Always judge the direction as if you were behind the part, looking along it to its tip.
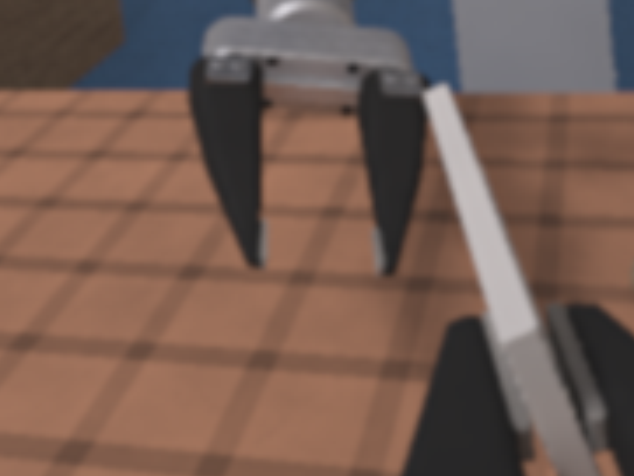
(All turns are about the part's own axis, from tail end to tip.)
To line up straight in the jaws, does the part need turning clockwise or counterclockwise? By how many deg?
clockwise, 16.9°

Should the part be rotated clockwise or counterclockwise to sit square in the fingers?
clockwise
